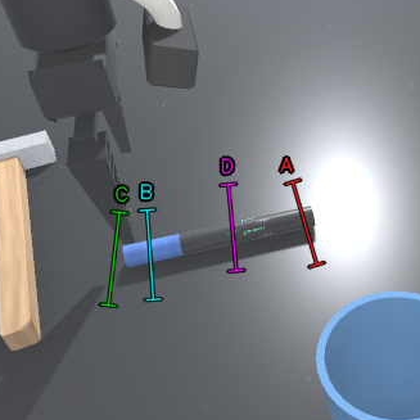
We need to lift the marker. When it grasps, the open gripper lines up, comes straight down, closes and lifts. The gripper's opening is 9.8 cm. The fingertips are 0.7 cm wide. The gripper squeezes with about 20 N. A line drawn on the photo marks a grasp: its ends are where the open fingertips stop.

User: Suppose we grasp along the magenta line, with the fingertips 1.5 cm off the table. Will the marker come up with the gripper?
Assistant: No.
